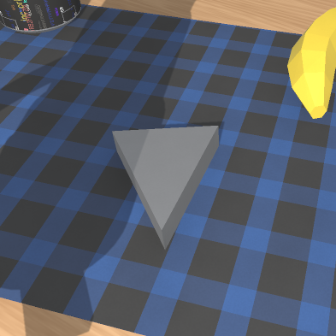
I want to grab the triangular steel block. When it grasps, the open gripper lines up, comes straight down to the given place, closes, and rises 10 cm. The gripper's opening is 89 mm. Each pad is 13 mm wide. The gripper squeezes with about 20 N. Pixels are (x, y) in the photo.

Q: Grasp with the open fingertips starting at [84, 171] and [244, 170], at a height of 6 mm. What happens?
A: It's held firmly, and lifts cleanly.
